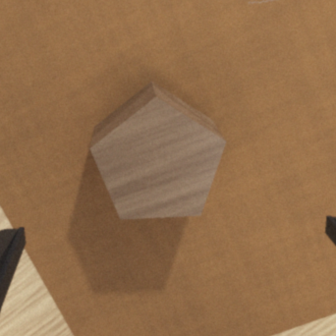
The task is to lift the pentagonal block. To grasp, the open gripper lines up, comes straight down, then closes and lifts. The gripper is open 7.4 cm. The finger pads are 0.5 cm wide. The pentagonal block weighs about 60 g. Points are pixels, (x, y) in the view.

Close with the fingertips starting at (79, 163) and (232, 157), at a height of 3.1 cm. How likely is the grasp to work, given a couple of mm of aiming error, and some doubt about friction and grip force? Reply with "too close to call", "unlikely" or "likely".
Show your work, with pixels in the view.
Way in: clear.
The fingers overlap it by 0.6 cm from their tips.
Width at the pads: 5.8 cm
Once gripped, the pads press on it about 20° from head-on.
Weight: about 60 g
Center of mass: (156, 152), 0.2 cm horizontally from the middle of where it's gripped
The pads can hold that.
Answer: likely
